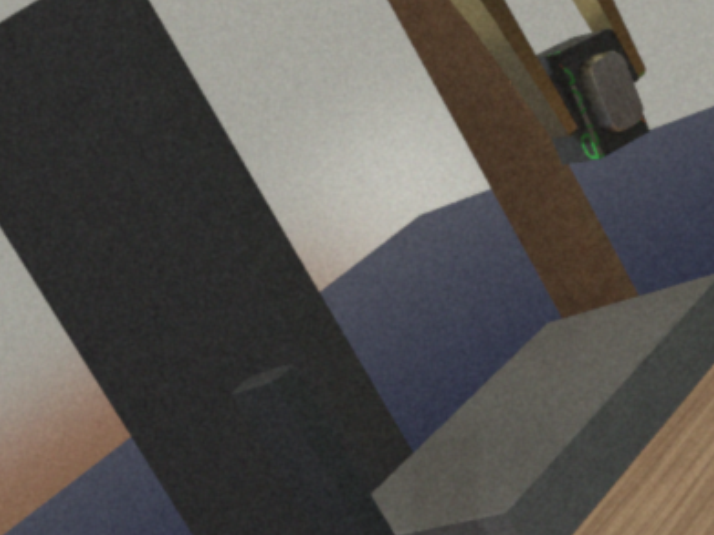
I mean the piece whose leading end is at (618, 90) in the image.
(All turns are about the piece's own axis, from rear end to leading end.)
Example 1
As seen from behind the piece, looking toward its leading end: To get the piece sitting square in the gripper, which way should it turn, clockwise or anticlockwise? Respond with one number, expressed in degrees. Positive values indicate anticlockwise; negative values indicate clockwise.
-10
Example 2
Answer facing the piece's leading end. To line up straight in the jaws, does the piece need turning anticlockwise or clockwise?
anticlockwise
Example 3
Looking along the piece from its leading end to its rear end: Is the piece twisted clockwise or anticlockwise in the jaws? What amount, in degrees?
10° clockwise
